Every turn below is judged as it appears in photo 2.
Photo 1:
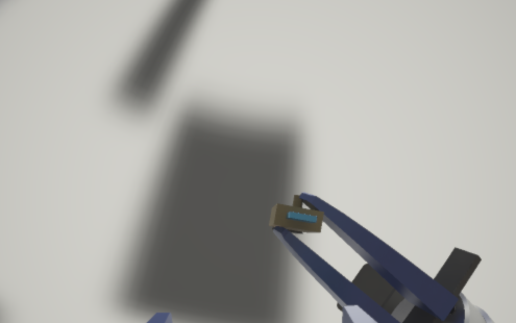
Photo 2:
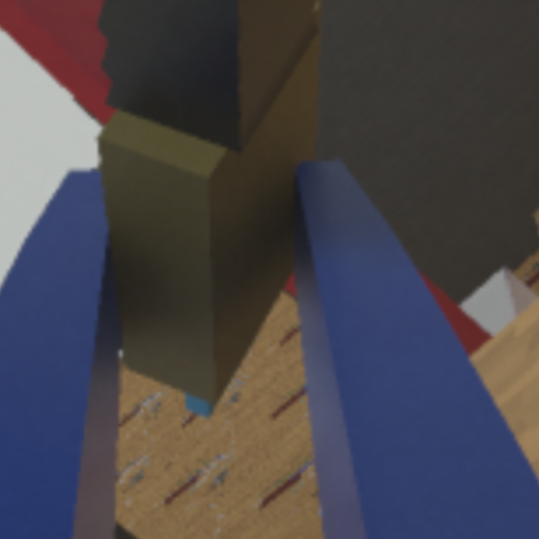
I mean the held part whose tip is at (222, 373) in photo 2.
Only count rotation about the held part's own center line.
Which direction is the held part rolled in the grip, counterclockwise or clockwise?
Clockwise
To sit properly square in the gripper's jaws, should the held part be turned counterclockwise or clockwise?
Counterclockwise
